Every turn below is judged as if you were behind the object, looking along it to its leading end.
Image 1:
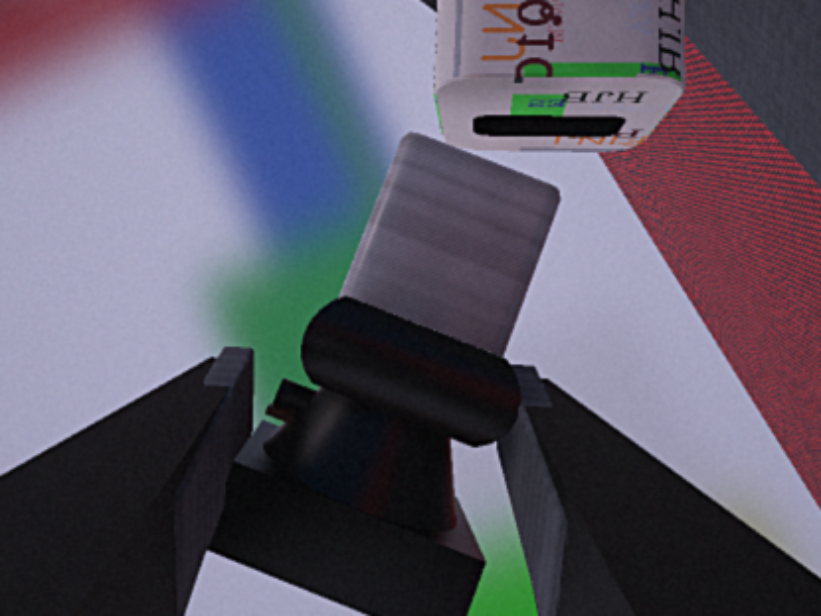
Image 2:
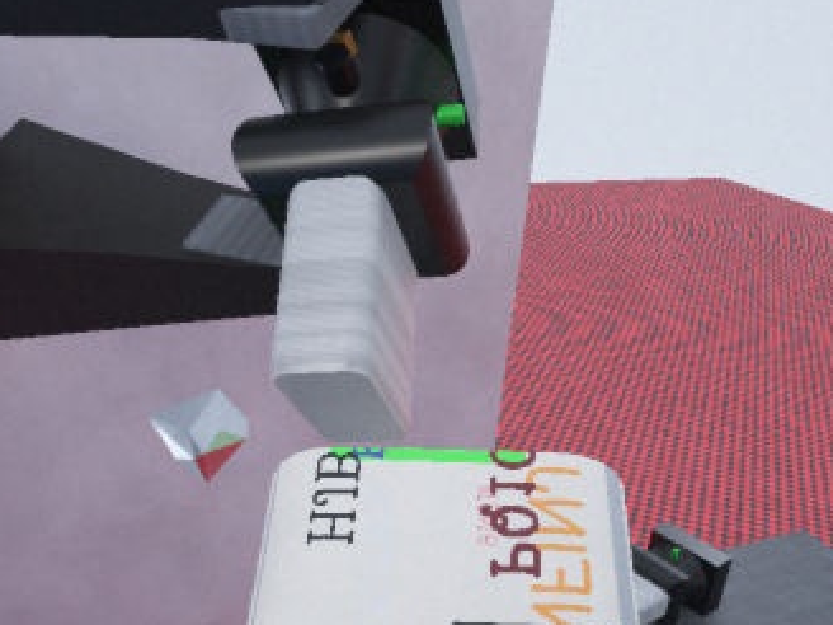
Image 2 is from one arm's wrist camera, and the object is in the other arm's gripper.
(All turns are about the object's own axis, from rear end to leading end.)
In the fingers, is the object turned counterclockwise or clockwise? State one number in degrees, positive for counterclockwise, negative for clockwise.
-2
